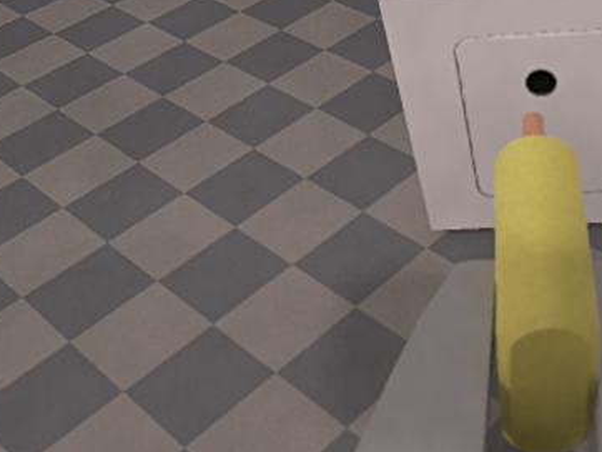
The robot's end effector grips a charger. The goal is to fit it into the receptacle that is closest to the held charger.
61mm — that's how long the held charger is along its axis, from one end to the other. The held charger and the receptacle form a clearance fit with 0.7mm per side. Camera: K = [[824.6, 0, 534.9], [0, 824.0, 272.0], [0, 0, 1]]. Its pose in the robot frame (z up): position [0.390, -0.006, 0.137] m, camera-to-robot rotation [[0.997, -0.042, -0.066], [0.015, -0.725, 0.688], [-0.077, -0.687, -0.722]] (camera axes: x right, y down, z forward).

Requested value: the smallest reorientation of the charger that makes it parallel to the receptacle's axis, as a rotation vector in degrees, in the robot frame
[0, 0, -3]
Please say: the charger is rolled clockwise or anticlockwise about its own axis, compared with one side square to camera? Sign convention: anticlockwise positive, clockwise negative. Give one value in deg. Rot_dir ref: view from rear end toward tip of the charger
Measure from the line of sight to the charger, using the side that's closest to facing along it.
-3
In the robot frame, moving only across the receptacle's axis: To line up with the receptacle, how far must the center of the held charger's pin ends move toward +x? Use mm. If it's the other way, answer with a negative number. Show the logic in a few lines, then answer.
Move to the right ≈ 2.3 mm, along [1.00, 0.00, -0.09]
Move away from the viewer ≈ -2.7 mm, along [-0.09, 0.00, -1.00]
x: 2.3 × 1.0 + -2.7 × -0.09 = 2.5 mm
=> 2.5
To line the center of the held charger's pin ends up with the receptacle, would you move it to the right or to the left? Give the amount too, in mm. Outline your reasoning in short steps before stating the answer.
Tip at (532, 157), receptacle at (544, 121)
Gap along the axis ≈ 8.9 mm
Pushed straight in, it lands at (533, 131)
Its miss has a component of 10.5 px to the left
Scale that way ≈ 4.68 px/mm
Offset = 10.5 / 4.68 = 2.2 mm
=> right, 2.2 mm
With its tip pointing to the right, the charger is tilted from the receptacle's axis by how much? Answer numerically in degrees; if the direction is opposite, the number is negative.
-3
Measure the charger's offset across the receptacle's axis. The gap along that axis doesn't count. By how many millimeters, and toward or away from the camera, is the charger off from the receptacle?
2.7 mm away from the camera.
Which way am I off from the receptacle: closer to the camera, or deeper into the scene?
Deeper into the scene.
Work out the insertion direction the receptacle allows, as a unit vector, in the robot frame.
[0.00, 1.00, 0.00]
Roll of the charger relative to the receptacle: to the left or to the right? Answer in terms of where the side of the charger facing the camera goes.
right
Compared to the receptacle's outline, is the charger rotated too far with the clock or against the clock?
with
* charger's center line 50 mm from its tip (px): (545, 345)
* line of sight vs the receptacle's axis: 36°
